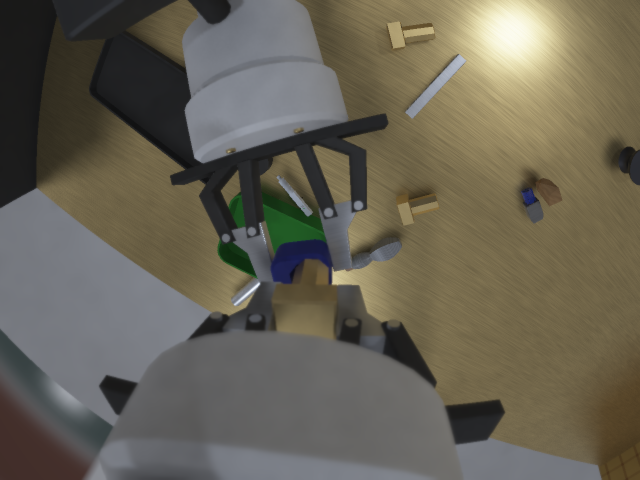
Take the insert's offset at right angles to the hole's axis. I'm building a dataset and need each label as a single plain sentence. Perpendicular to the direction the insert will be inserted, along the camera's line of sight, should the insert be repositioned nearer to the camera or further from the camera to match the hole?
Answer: It should be repositioned further from the camera.
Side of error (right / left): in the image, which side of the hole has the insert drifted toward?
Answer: Right
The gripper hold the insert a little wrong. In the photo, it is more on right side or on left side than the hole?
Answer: Right side
